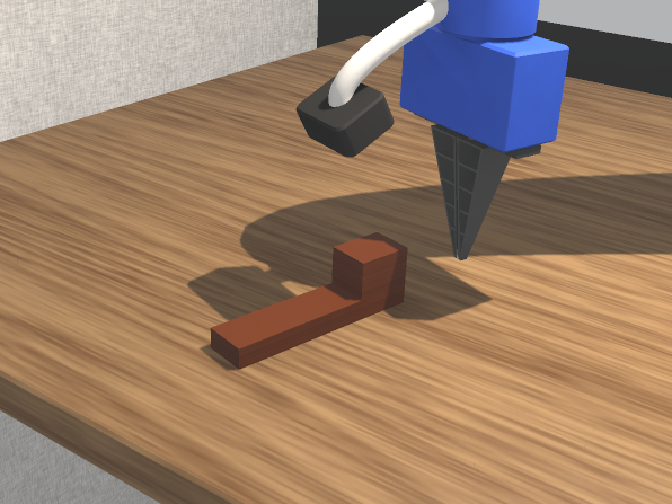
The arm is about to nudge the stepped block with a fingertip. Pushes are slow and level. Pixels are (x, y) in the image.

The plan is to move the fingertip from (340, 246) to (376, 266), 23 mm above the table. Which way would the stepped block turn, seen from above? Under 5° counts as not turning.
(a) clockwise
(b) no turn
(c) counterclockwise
a
